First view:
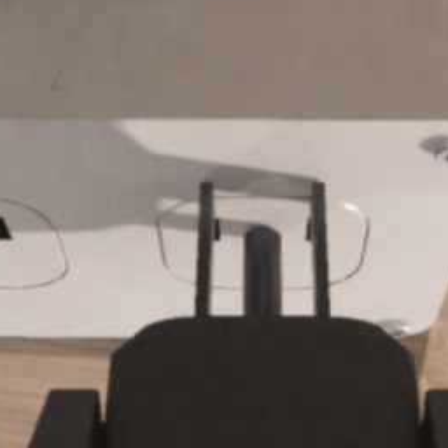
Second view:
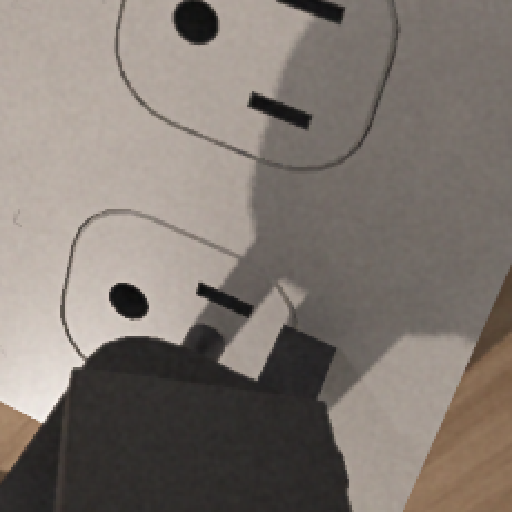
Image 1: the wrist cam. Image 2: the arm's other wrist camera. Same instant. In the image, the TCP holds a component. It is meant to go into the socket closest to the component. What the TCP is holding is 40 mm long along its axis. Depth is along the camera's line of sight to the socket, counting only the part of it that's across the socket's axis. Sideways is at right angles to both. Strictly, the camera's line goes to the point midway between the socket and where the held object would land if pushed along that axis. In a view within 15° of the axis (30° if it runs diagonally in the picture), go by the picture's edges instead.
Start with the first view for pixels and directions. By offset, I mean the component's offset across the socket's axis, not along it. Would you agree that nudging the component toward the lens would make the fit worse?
Yes
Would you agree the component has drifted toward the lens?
Yes
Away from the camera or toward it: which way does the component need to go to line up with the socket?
away
